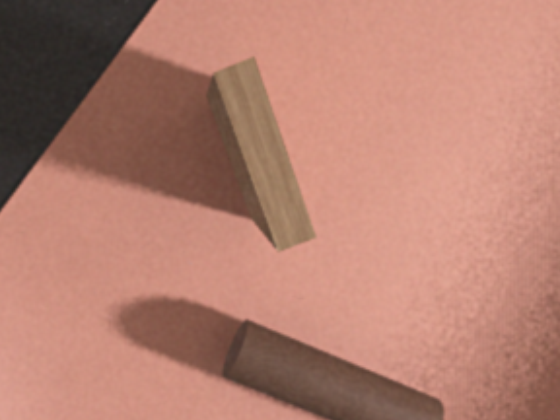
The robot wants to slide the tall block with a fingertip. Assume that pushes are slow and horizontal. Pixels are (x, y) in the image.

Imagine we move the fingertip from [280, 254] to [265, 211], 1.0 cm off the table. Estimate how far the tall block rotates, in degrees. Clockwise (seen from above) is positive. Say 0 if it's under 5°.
0
